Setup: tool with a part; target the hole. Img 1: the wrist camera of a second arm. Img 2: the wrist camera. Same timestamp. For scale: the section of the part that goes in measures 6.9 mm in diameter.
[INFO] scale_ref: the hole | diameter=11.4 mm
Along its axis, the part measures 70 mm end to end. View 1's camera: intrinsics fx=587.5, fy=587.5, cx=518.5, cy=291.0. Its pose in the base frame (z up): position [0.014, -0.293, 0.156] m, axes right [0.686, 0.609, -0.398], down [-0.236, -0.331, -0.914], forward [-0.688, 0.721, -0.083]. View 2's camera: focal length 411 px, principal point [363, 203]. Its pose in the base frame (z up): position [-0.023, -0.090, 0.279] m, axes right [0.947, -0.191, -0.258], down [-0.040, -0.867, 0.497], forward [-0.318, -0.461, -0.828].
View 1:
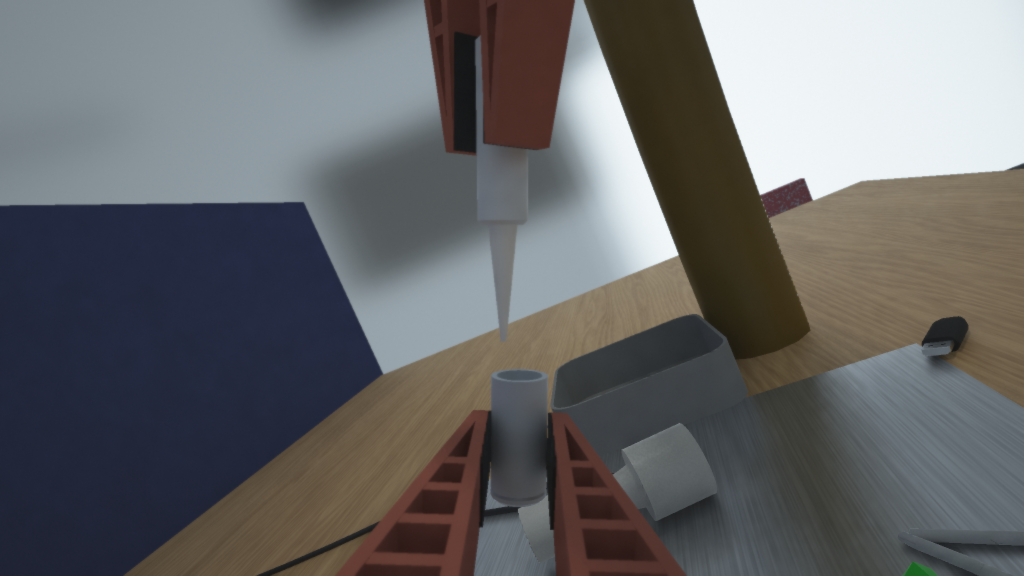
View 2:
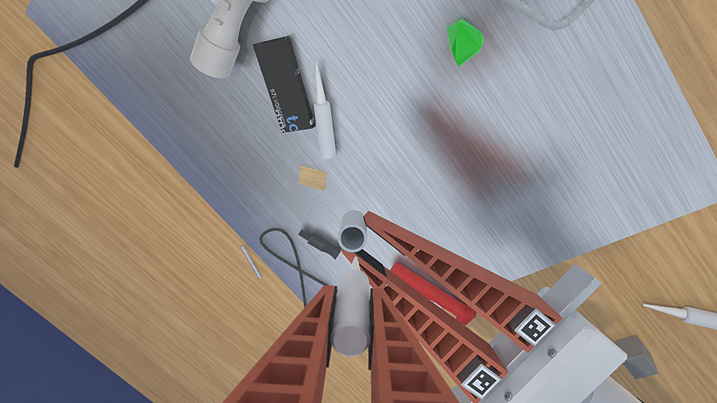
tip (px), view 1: [503, 341]
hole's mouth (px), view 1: [519, 375]
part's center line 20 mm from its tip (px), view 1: [502, 256]
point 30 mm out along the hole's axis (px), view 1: [520, 254]
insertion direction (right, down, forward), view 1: [-0.01, 1.00, 0.09]
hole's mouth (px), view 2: [352, 238]
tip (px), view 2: [355, 257]
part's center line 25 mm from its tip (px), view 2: [354, 279]
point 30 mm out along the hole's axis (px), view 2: [350, 259]
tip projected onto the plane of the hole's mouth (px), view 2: [356, 251]
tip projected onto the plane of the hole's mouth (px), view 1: [503, 380]

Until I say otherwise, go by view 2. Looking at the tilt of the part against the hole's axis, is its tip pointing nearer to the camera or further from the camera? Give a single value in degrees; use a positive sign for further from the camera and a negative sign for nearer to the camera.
-1

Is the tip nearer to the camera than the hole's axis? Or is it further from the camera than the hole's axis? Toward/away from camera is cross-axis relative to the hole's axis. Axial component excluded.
further

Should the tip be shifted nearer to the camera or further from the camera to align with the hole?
nearer

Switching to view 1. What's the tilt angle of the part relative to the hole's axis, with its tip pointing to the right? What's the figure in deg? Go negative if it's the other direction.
1
